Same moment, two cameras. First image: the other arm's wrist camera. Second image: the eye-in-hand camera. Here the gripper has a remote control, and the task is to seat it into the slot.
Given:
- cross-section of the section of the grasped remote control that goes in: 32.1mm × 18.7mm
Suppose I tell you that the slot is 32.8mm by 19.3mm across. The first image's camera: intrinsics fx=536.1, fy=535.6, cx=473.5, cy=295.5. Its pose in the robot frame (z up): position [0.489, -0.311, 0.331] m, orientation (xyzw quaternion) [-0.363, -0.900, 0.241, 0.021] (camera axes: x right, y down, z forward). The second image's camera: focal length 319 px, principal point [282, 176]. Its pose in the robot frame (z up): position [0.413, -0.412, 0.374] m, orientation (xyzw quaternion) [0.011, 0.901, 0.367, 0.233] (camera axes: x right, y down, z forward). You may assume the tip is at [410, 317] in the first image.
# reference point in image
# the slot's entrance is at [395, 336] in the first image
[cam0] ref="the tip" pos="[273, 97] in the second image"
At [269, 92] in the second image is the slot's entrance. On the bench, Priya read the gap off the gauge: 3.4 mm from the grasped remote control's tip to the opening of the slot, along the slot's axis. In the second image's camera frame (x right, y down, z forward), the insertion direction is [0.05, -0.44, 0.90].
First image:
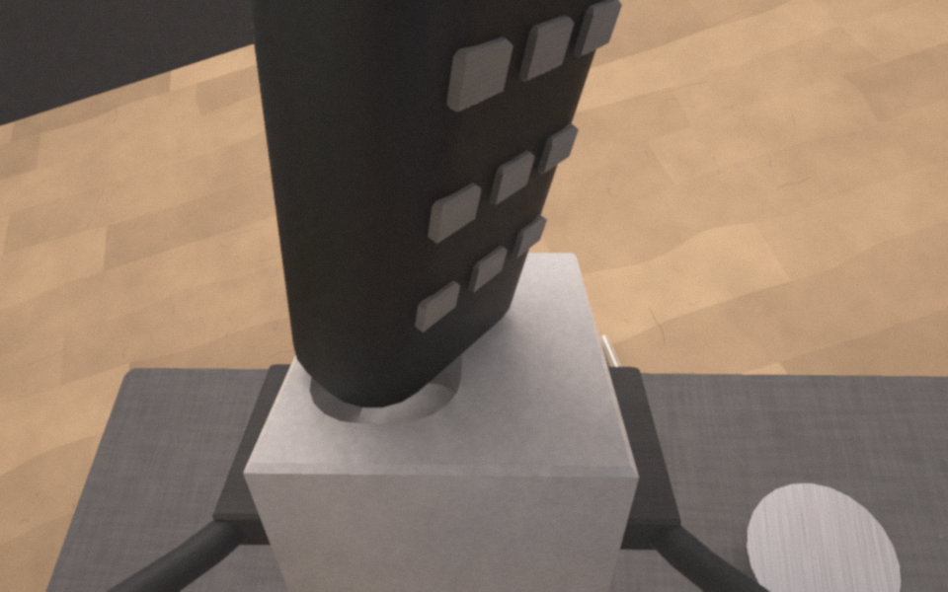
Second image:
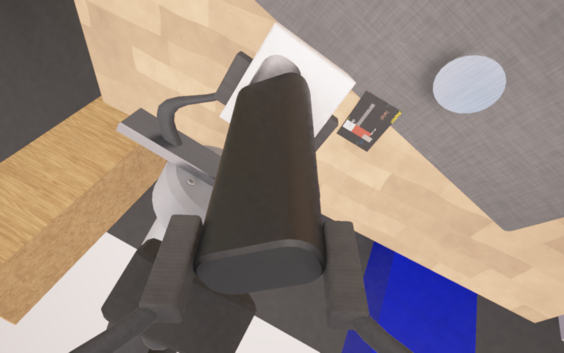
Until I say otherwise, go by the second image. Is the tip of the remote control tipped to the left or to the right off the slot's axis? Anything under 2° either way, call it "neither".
neither

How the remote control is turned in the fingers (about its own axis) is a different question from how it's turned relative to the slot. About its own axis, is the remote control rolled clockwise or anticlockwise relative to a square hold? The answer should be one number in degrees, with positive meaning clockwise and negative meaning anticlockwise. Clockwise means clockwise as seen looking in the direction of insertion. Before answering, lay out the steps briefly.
Across its tip, its midline runs from [242, 107] to [306, 87]
Square in the fingers, that would run from [239, 96] to [307, 98]
So it's rolled about 21° anticlockwise
So: -21

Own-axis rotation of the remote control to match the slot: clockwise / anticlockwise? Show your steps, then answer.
Across its tip, its midline runs from [242, 107] to [306, 87]
Matched to the slot, that would run from [256, 121] to [292, 70]
So it's rolled about 38° clockwise
So: anticlockwise

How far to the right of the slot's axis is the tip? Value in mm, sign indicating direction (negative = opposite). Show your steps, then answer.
Tip at [273, 97], slot at [269, 92]
Gap along the axis ≈ 3.4 mm
Pushed straight in, it lands at [274, 95]
Its miss has a component of 4.4 px to the right
Scale that way ≈ 2.23 px/mm
Offset = 4.4 / 2.23 = 2.0 mm
So: +2.0

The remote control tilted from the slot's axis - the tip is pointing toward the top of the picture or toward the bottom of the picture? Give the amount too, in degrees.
16° up

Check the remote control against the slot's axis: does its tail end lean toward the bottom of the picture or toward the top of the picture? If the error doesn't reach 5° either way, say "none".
down

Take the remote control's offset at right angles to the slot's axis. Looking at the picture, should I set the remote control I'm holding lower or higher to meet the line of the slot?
higher
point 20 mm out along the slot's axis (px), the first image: [381, 206]
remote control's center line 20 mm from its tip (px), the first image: [425, 203]
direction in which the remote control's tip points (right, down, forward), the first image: [-0.17, 0.66, 0.73]
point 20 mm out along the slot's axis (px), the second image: [265, 102]
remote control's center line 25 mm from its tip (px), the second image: [270, 129]
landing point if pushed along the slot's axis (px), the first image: [412, 336]
